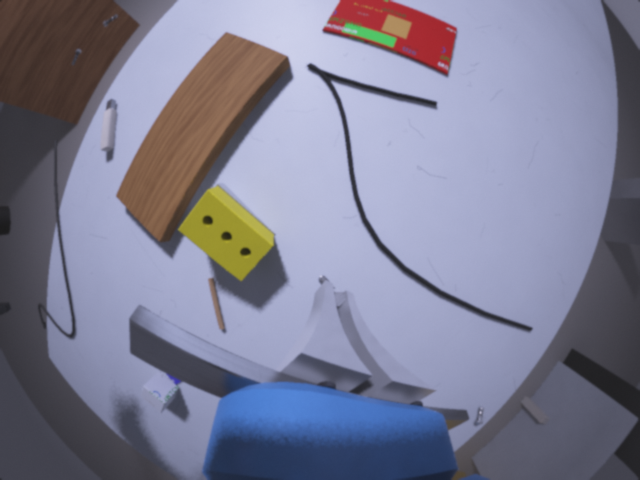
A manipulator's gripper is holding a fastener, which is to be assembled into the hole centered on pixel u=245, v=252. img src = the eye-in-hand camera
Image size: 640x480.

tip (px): [322, 279]
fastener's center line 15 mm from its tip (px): [331, 291]
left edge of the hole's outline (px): [240, 253]
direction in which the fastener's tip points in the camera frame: [-0.29, -0.27, 0.92]
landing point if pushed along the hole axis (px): [319, 273]

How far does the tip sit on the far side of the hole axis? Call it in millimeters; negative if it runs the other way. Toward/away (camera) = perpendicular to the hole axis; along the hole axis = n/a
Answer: 16

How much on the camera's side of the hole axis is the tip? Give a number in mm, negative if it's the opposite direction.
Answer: -16

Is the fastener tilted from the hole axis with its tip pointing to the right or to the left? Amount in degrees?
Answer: left, 7.3 deg

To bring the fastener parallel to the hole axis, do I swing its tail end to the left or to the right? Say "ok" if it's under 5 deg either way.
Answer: left

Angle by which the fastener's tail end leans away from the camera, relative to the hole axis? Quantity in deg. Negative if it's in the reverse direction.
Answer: -0.6
